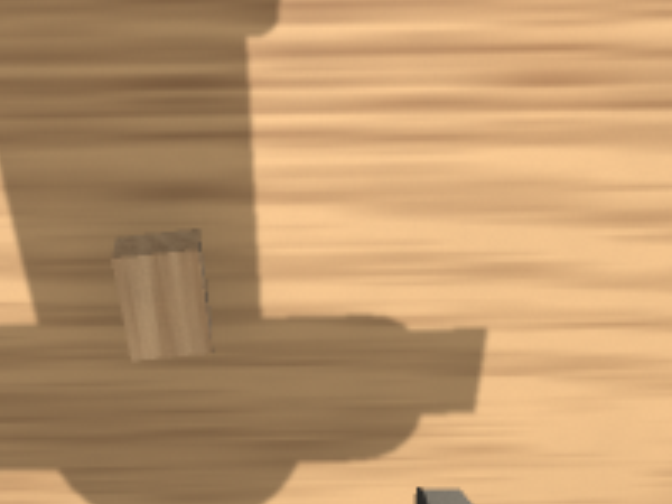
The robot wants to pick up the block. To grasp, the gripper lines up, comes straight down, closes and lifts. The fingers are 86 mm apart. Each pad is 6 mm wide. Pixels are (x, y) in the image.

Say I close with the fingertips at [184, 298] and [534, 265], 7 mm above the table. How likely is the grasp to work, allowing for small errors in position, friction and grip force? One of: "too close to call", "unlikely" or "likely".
unlikely
